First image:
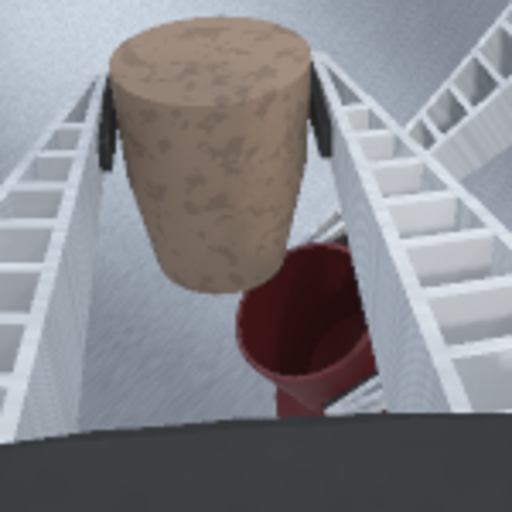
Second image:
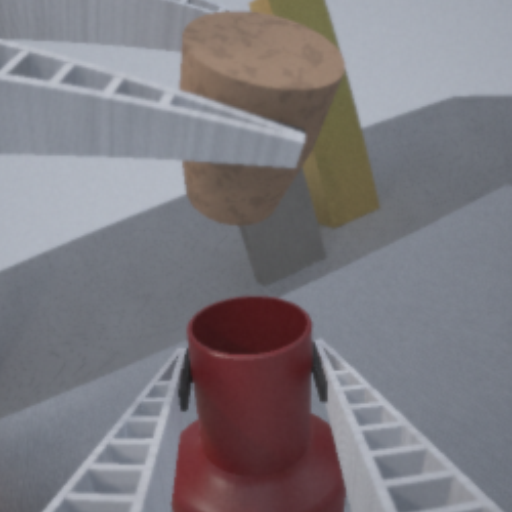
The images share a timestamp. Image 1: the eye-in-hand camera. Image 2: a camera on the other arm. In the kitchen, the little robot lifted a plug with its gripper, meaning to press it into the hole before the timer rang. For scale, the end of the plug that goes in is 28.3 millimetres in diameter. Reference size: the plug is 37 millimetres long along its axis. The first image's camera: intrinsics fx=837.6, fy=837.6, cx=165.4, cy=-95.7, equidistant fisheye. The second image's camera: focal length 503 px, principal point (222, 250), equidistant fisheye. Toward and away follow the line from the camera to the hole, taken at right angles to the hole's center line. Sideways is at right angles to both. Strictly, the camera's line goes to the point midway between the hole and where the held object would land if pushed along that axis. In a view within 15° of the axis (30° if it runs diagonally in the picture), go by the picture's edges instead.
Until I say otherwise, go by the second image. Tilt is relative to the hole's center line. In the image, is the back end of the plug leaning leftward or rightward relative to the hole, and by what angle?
Rightward, 12°

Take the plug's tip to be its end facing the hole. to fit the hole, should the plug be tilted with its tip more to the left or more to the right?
right

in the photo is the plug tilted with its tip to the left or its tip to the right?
left

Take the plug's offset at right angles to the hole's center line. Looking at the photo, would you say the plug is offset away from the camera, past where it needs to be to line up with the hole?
Yes

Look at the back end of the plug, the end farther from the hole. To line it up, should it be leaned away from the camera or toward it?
Away

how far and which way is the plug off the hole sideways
2 mm left

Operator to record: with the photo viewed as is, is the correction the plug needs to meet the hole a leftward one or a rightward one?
Rightward
